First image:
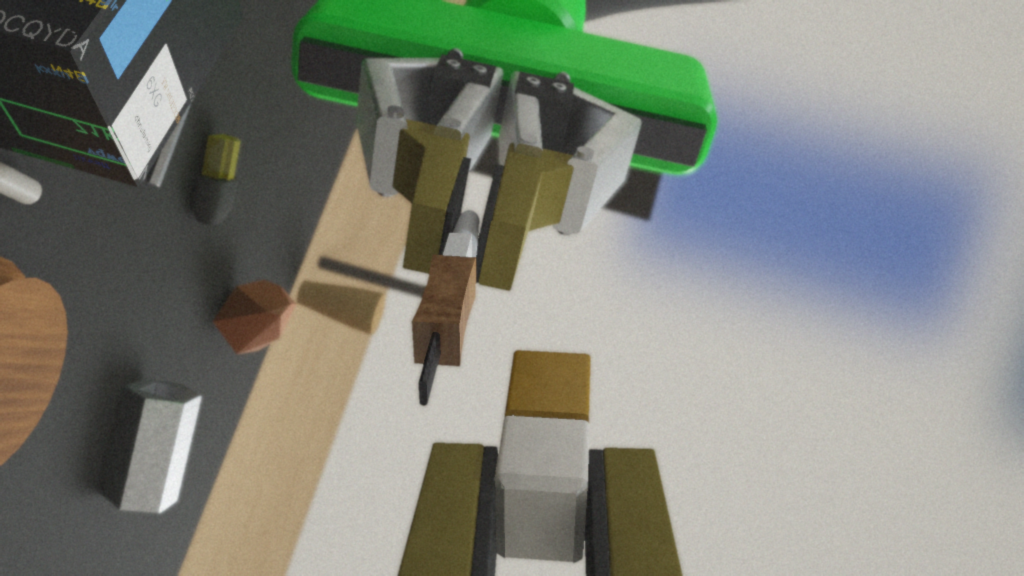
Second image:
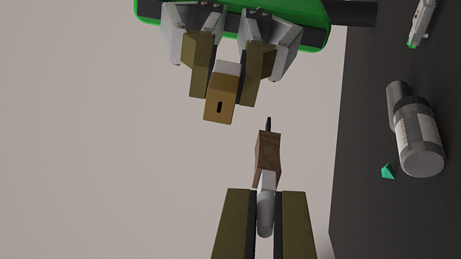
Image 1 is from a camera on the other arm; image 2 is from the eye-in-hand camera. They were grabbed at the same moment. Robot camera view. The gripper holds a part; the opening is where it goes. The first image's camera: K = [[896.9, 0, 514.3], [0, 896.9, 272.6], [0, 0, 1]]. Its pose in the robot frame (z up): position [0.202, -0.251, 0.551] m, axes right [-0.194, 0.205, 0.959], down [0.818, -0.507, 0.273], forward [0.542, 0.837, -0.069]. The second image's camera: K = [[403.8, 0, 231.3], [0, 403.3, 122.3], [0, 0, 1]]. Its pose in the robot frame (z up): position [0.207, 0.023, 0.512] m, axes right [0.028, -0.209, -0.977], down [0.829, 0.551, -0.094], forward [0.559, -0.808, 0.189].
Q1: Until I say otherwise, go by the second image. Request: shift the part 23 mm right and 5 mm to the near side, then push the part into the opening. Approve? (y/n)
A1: No. That move goes the wrong way. Shift the part 23 mm left and 5 mm to the near side. Then push it straight in.
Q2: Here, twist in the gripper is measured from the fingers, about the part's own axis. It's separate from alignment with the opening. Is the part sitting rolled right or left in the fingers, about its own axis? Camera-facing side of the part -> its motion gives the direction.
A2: Right
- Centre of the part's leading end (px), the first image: (422,393)
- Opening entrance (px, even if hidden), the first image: (551,390)
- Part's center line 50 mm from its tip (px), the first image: (461,251)
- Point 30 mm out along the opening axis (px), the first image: (559,295)
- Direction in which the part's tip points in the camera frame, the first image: [-0.09, 0.54, -0.84]
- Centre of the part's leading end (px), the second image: (268,121)
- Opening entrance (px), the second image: (219,107)
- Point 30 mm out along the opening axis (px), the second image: (210,147)
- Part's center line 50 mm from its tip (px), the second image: (265,200)
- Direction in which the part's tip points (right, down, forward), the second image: [0.09, -0.56, 0.82]
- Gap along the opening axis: 0 mm
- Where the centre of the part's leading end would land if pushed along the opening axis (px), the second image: (268,121)
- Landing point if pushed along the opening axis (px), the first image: (422,394)
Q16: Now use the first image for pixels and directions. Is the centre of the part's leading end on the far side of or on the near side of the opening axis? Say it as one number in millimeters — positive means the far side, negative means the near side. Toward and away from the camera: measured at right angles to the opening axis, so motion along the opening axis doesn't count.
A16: +6
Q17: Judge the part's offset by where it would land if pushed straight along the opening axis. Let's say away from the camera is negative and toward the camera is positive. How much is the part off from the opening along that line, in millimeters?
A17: -6 mm
